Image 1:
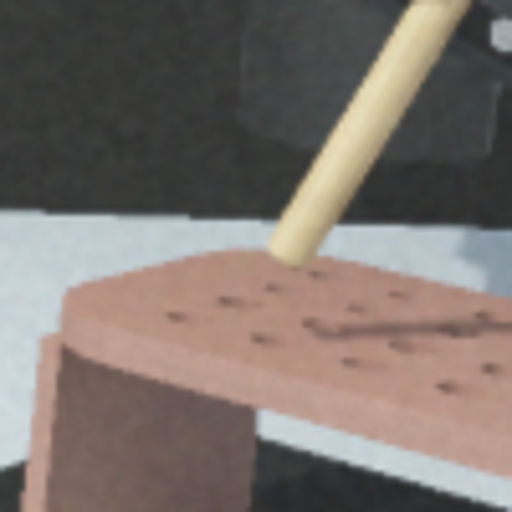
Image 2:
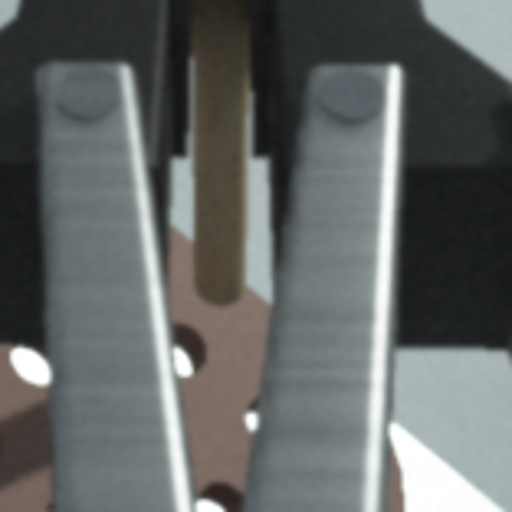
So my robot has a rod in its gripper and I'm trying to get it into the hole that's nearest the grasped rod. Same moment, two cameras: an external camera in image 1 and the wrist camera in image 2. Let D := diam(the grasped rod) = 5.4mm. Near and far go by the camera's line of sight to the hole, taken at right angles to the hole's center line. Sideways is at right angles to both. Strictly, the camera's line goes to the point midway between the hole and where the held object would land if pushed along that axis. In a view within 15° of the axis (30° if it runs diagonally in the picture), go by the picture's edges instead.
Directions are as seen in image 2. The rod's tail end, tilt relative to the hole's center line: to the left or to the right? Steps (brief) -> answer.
Tip at (220, 287)
30 mm back along its center line: (220, 76)
If it were straight, that would be at (352, 116)
The difference has a component of 128.1 px to the left
At about 11.04 px/mm, that's 128.1 / 11.04 = 11.6 mm
Its tail end leans asin(11.6 / 30) = 23° that way, so its tip points to the right
Answer: left
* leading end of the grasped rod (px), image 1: (285, 259)
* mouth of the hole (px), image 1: (275, 340)
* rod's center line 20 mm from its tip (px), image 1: (375, 111)
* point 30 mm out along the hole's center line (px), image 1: (303, 81)
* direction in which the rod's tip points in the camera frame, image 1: [-0.48, 0.85, 0.20]
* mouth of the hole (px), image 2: (182, 348)
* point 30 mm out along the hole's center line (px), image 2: (307, 188)
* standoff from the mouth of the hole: 9.8 mm
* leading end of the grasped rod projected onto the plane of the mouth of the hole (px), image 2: (182, 335)
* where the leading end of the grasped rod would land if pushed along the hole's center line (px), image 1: (276, 343)
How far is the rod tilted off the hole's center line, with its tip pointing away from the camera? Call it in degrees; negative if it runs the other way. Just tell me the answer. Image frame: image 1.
5
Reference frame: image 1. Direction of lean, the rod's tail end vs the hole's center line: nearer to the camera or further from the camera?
nearer
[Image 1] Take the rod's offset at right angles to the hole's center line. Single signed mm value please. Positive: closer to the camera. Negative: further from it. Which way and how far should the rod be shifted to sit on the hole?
-1.3
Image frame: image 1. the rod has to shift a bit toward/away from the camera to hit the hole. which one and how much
away, 1.3 mm
